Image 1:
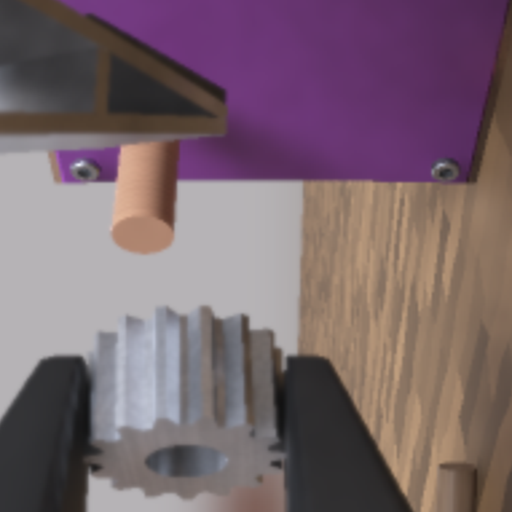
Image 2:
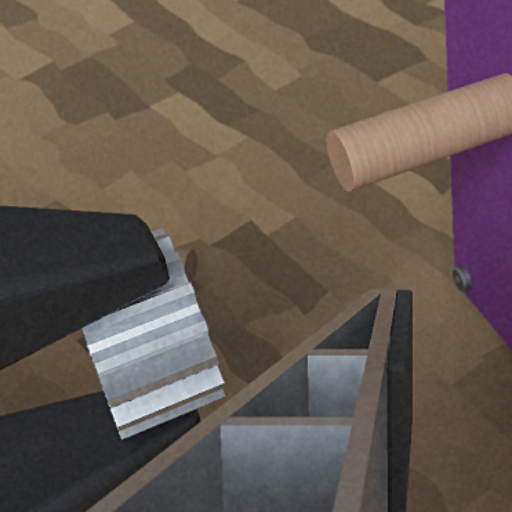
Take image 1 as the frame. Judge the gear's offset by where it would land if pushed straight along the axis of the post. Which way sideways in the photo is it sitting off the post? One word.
right

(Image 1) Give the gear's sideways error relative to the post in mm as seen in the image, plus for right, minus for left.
+7.1 mm

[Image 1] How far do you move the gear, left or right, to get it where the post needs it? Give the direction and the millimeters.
7.1 mm left

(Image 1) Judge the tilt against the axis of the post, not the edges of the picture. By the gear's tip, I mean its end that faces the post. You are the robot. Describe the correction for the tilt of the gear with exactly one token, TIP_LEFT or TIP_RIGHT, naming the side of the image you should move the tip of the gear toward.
TIP_RIGHT

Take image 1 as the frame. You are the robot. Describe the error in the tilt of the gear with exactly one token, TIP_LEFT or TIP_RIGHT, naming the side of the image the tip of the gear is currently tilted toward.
TIP_LEFT

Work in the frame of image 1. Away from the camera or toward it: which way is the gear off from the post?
toward

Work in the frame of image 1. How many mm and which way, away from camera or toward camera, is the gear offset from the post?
12.1 mm toward the camera.
